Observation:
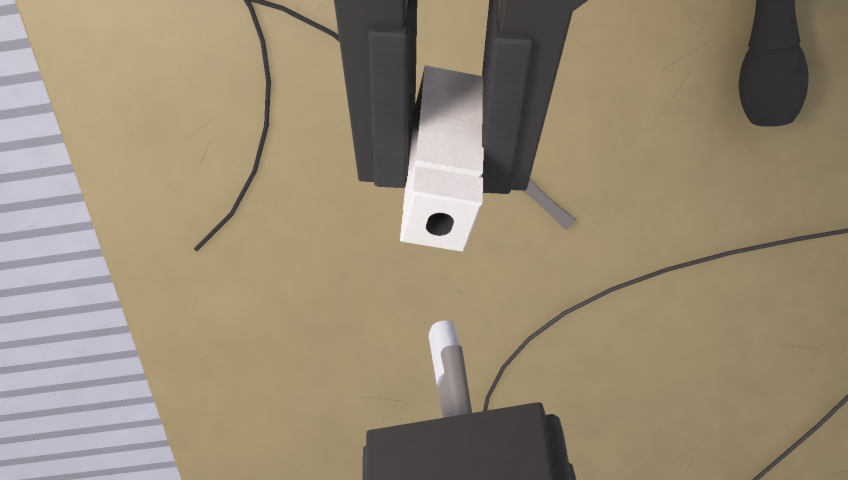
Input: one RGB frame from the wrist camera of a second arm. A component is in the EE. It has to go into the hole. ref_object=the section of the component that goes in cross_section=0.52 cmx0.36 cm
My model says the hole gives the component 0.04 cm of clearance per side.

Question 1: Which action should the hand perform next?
Tilt the component's back end 12° to the left and 2° toward the viewer, pivoting on its tip. Move the component 1.2 mm to the left and 2.9 mm away from the viewer. Then guide it straight in.

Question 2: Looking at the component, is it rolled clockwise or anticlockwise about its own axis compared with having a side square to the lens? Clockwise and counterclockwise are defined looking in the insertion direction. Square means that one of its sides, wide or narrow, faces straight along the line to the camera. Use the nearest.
clockwise

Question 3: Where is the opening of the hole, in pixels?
(439, 224)

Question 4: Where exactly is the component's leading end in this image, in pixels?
(441, 329)

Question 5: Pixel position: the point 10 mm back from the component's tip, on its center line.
(453, 392)

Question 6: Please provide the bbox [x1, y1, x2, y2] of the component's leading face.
[428, 319, 455, 338]

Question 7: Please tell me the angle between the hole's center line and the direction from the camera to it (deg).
50°

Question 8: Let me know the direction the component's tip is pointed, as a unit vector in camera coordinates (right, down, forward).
[-0.14, -0.80, 0.59]

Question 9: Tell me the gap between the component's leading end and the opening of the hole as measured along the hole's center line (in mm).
22.1 mm

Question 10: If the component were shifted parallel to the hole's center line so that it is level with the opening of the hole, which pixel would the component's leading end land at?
(448, 213)
